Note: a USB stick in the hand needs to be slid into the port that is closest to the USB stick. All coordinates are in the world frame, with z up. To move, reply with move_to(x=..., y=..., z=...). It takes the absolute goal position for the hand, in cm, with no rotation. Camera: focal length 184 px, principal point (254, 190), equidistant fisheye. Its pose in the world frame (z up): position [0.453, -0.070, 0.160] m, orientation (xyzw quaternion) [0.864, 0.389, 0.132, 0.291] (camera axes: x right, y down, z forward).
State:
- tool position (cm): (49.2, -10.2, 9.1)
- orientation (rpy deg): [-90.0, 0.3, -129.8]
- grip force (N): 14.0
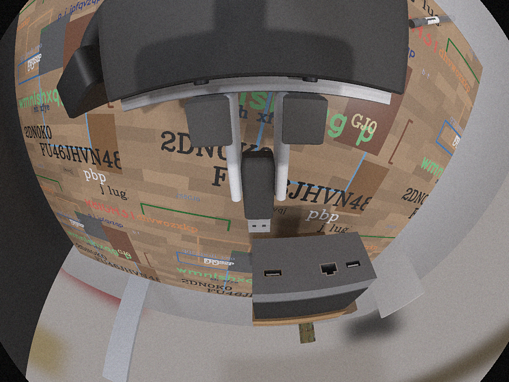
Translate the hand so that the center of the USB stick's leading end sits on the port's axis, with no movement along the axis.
move_to(x=49.8, y=-9.5, z=9.7)

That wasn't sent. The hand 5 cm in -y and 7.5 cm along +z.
move_to(x=49.2, y=-15.2, z=16.6)

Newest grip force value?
14.0 N
